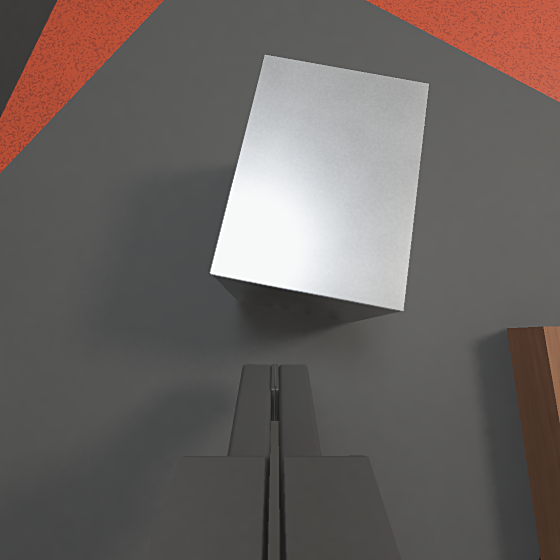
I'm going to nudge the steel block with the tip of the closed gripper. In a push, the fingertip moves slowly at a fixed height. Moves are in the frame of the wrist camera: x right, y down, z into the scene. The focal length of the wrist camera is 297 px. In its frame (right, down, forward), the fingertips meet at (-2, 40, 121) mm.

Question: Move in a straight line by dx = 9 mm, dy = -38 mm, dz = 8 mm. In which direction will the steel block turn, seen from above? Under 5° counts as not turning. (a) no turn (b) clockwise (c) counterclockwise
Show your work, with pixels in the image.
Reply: The push goes from (275, 378) to (296, 284).
In the image, it goes mostly up.
The center of mass is at (315, 212).
The push's line passes through the center of mass.
Pushing up, through the center of mass, slides it with almost no turn.
Answer: a

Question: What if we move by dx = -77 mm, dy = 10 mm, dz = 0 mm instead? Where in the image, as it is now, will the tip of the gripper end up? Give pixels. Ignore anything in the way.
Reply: (85, 403)

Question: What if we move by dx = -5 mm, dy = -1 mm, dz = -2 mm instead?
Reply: (262, 377)

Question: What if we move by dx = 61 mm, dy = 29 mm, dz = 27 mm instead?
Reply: (397, 418)
